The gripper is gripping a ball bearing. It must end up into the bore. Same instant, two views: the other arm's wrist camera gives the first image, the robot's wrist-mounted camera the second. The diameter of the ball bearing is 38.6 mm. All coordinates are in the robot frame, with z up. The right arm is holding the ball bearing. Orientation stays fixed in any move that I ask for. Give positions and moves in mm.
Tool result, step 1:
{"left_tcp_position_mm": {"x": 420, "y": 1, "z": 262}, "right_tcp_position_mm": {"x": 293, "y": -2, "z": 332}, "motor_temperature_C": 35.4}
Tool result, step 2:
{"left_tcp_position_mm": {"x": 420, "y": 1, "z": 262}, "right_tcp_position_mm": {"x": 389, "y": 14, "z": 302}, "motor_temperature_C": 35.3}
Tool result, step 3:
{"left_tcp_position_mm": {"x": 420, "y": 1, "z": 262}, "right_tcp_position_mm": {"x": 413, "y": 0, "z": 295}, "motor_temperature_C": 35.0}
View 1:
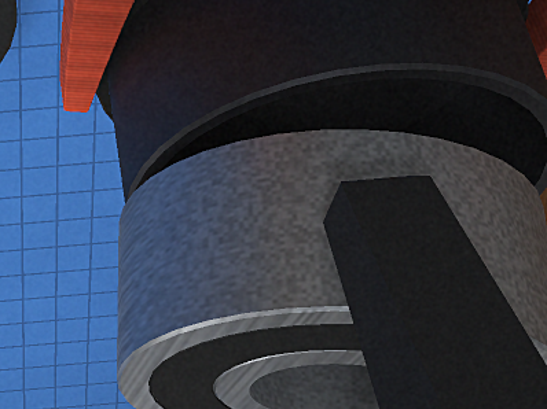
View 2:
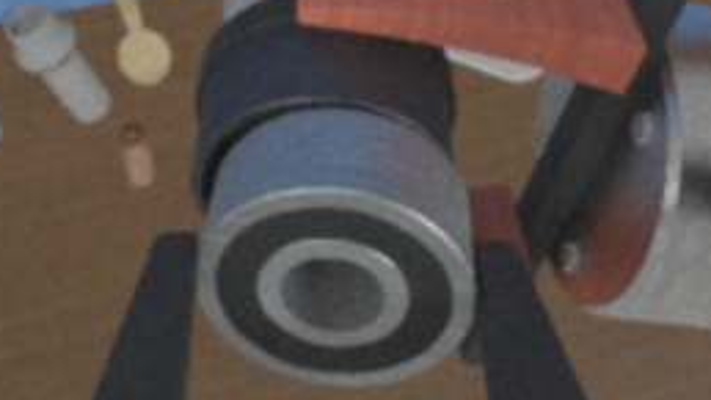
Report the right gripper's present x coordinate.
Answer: 413
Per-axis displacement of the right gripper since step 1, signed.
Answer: {"x": 120, "y": 2, "z": -37}
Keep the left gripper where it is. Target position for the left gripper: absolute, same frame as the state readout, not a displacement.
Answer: {"x": 420, "y": 1, "z": 262}
